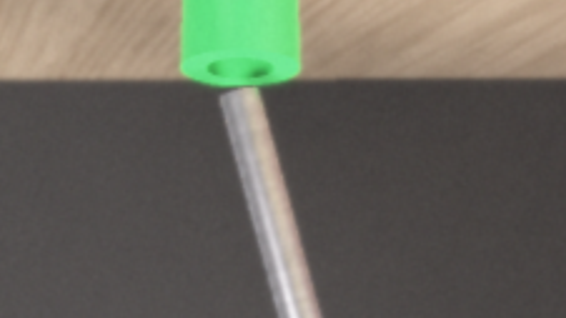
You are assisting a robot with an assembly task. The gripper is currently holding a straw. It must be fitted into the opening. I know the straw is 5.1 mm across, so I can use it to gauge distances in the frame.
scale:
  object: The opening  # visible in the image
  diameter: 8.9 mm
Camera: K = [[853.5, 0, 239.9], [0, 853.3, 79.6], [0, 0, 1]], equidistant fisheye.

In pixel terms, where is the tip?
[239, 93]
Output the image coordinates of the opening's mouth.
[240, 68]
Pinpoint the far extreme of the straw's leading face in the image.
[238, 98]
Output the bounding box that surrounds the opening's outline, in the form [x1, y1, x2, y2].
[206, 57, 274, 78]
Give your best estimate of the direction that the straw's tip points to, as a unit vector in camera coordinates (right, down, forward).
[-0.26, -0.94, 0.23]
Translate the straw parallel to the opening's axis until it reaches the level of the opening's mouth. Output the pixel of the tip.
[239, 70]
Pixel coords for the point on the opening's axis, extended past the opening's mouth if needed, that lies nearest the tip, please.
[240, 92]
